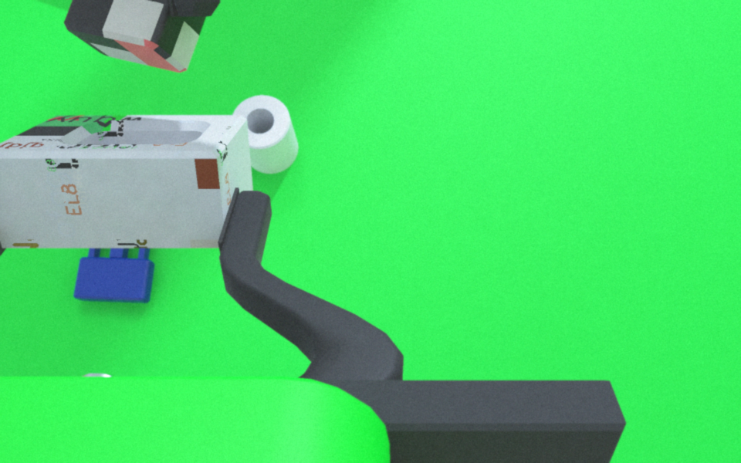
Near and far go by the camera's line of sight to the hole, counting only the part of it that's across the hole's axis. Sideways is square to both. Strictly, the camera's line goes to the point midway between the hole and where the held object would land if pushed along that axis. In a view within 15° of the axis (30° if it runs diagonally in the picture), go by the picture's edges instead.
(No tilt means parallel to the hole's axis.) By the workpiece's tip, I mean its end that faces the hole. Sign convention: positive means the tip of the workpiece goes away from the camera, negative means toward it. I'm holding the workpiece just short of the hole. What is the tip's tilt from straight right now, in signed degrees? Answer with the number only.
-22
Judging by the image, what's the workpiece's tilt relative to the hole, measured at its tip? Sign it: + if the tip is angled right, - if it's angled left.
-27°
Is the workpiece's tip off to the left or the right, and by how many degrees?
The left, 27°
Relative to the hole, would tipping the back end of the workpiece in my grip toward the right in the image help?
No
